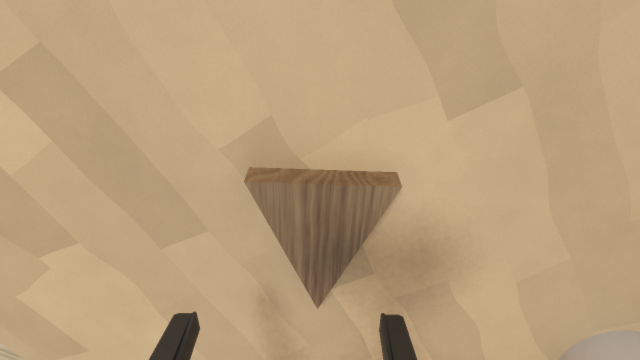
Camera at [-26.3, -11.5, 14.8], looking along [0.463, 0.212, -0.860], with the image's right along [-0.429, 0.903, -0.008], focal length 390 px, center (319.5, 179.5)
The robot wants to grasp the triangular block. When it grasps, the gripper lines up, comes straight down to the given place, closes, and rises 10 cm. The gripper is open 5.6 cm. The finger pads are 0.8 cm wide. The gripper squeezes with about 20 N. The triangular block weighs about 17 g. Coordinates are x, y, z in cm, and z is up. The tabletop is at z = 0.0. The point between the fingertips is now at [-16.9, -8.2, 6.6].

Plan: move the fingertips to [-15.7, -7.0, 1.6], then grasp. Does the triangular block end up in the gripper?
No.

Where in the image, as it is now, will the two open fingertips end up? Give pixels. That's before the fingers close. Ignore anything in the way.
[248, 251] and [374, 252]
